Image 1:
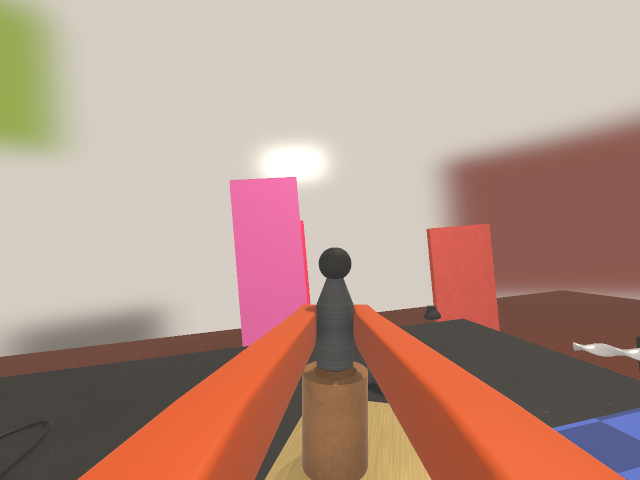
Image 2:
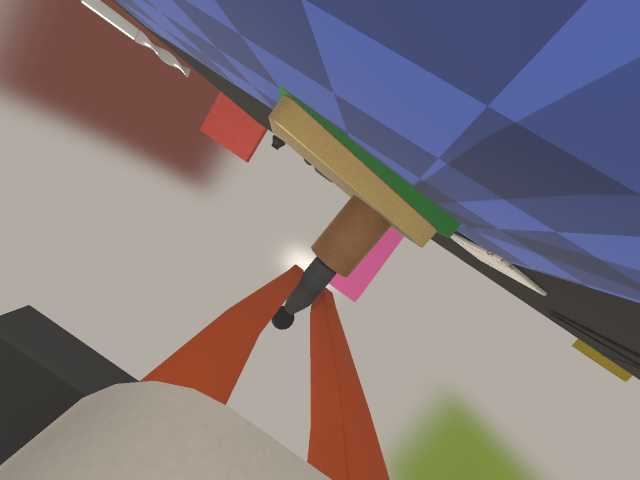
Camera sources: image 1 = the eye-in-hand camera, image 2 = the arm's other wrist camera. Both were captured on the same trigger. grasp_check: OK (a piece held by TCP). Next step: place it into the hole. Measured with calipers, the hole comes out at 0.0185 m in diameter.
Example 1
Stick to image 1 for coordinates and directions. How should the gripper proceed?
It's lined up and straight, so guide it straight in.
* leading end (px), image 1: (335, 364)
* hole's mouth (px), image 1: (335, 370)
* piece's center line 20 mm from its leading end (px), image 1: (335, 317)
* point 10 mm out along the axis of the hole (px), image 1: (335, 346)
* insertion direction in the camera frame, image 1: [0.00, 1.00, 0.00]
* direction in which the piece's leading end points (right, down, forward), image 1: [0.00, 1.00, 0.00]
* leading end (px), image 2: (326, 264)
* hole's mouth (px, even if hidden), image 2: (329, 261)
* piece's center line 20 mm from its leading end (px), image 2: (305, 290)
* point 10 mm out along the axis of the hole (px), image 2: (318, 274)
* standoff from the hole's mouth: 2.4 mm
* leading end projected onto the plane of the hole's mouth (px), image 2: (329, 261)
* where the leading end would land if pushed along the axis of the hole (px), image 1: (335, 370)
